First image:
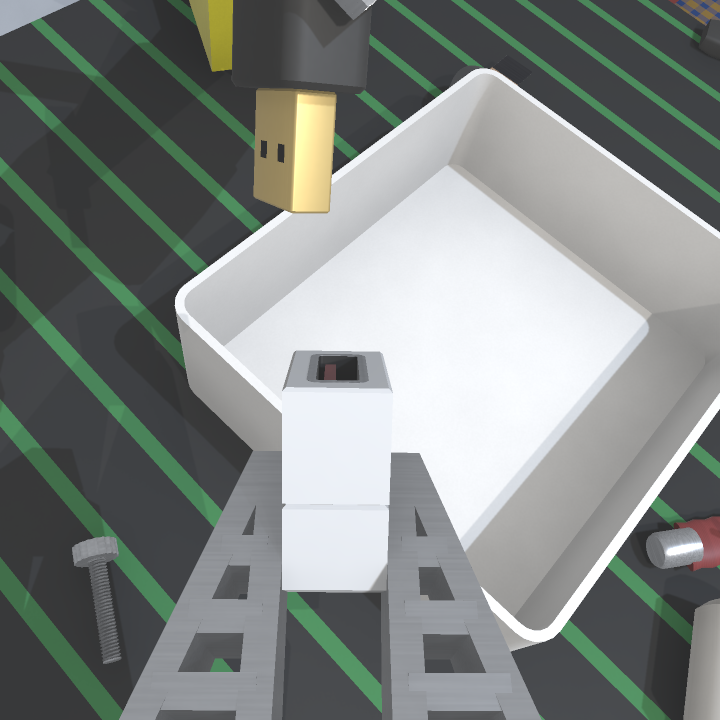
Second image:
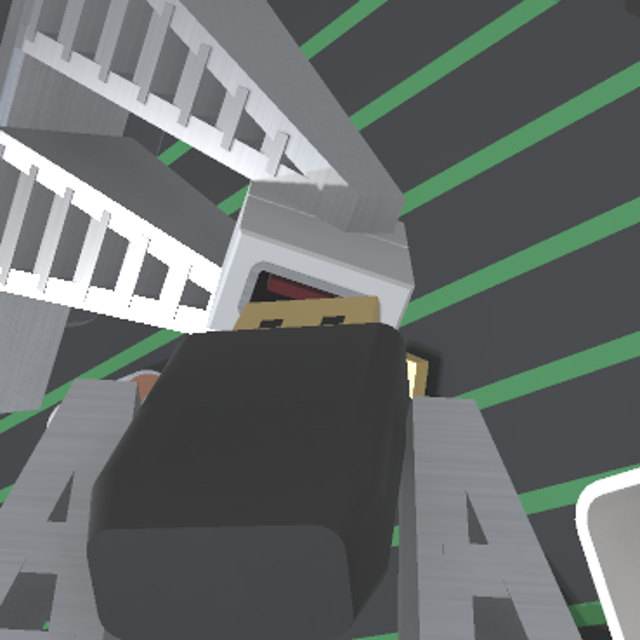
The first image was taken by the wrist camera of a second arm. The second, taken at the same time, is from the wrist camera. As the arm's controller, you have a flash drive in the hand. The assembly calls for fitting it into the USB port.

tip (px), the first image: (289, 205)
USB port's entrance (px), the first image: (337, 367)
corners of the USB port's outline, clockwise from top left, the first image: (318, 355), (357, 356), (359, 381), (315, 380)
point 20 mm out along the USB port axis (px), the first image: (340, 193)
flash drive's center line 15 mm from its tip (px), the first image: (295, 59)
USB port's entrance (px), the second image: (309, 308)
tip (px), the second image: (313, 321)
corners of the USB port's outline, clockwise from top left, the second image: (260, 269), (372, 306), (357, 347), (246, 310)
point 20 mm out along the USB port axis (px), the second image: (304, 387)
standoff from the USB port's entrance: 18.6 mm
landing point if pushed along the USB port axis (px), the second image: (317, 256)
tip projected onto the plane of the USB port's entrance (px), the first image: (289, 368)

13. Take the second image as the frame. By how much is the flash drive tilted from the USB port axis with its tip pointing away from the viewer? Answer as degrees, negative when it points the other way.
-1.0

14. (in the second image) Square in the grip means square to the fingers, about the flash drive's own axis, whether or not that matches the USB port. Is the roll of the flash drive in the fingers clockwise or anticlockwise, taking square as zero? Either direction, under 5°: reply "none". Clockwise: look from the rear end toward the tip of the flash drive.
anticlockwise

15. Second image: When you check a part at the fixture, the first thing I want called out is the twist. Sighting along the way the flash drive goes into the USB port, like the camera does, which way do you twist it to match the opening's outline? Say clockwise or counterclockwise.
clockwise

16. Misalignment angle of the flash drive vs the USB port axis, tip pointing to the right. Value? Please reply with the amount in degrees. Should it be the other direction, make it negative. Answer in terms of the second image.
6.6

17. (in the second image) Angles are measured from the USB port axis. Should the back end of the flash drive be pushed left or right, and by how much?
Right, 6.6°

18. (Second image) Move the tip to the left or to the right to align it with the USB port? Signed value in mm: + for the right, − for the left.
-0.5

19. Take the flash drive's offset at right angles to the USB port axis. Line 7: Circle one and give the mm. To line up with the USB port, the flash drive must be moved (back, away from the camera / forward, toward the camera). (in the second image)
Back, away from the camera, 5.7 mm

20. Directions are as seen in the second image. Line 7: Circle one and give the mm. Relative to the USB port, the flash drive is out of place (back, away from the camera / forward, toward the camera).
Forward, toward the camera, 5.7 mm

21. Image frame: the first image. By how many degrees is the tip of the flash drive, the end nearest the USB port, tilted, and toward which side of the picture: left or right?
2.6° to the left

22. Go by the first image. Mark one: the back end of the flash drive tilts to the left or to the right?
right
